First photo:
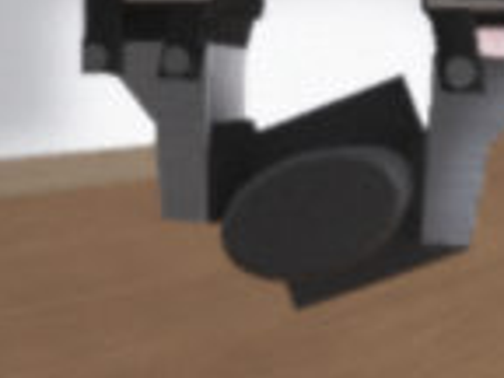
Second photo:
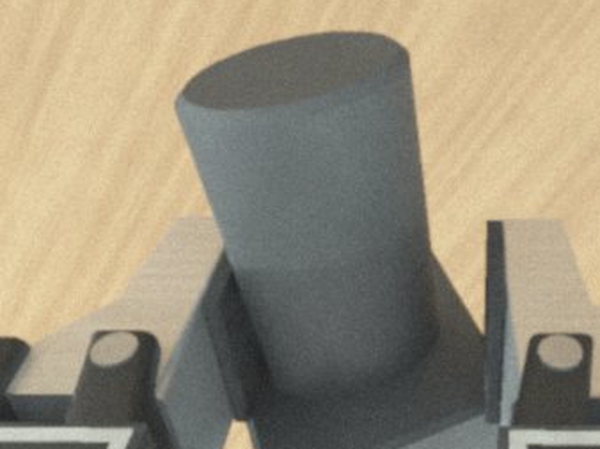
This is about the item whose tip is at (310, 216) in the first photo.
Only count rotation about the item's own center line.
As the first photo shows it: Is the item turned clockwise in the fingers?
no
